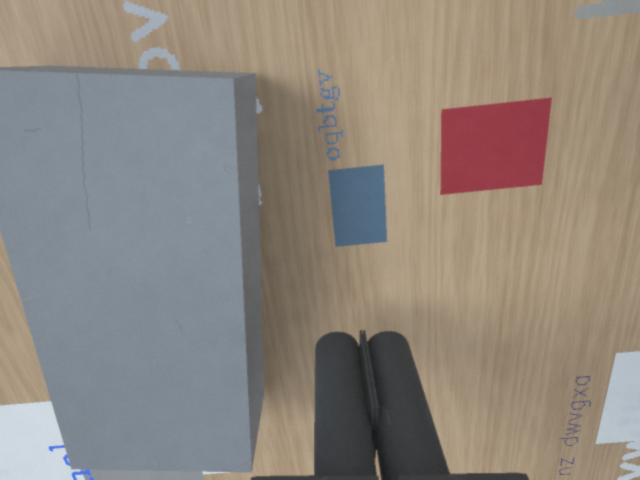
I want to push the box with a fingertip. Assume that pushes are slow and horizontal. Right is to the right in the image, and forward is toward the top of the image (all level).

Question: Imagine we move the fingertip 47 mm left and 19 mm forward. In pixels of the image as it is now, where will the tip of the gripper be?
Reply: (193, 302)

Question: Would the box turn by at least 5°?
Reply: No.

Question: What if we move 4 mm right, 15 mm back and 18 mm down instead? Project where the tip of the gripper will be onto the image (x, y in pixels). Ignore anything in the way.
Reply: (367, 358)

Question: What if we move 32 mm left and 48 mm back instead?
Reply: (260, 470)
